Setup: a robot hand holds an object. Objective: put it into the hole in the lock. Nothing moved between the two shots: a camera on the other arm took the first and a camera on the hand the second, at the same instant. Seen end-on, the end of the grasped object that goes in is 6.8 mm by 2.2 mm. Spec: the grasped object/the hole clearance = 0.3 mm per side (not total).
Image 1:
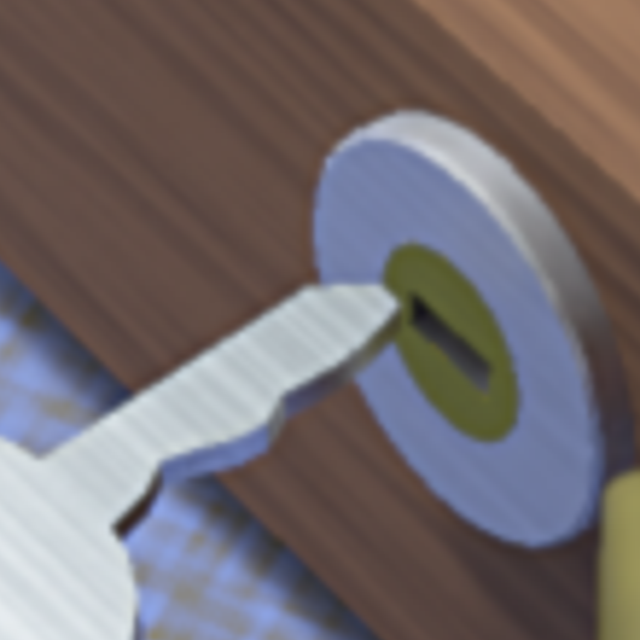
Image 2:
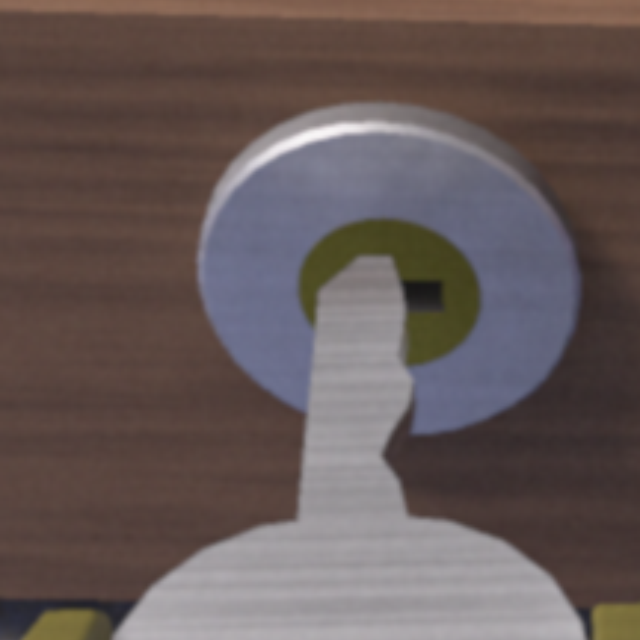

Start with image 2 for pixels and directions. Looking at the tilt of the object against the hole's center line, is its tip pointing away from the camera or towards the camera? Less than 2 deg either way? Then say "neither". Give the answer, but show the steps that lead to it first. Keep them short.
If it were straight, the object would be seen about 36° from end-on
It's seen about 42° from end-on
Its rear end leans 42 - 36 = 6° away from the camera, so its tip points towards the camera
Answer: towards
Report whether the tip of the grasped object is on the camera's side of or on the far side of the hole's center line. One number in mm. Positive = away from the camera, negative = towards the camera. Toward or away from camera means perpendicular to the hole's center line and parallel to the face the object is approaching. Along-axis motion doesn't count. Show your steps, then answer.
Image 2: tip at [376, 269], hole at [389, 295]
Image 1: tip at [389, 307], hole at [450, 343]
Let g be the gap along the axis, d the offset away from image 2's camera, and s the offset to the right in image 2
s ≈ -1.1 mm
In image 2 it looks -1.5 mm out along the axis: 0.6 g + 0.8 d + 0.01 s = -1.5
In image 1 it looks 2.1 mm out along the axis: 0.88 g + 0.42 d - 0.21 s = 2.1
Solving: g = 4.7 mm, d = -5.4 mm
Answer: -5.4
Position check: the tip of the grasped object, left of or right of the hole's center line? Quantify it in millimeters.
1.1 mm left
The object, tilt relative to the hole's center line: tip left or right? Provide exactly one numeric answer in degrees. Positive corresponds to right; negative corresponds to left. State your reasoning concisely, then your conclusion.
Tip at [376, 269]
20 mm back along its center line: [361, 503]
If it were straight, that would be at [350, 477]
The difference has a component of 13.7 px right
At about 17.38 px/mm, that's 13.7 / 17.38 = 0.8 mm
Its rear end leans asin(0.8 / 20) = 2° that way, so its tip points left
Answer: -2
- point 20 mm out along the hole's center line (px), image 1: [172, 491]
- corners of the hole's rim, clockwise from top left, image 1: [411, 288], [491, 363], [488, 398], [409, 323]
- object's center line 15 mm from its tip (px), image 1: [182, 441]
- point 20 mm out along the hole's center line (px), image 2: [367, 492]
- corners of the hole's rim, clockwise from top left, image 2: [334, 277], [442, 279], [444, 313], [338, 311]
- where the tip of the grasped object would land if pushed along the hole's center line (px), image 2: [382, 228]
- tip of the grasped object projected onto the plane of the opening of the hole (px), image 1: [453, 273]
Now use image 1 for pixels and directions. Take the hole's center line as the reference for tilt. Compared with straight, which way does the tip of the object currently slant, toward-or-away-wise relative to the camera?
Toward the camera
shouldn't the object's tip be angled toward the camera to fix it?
no
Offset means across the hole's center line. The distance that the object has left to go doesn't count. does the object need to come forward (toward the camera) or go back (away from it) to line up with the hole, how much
back, 4.3 mm
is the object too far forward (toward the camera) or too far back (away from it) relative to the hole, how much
too far forward, 4.3 mm
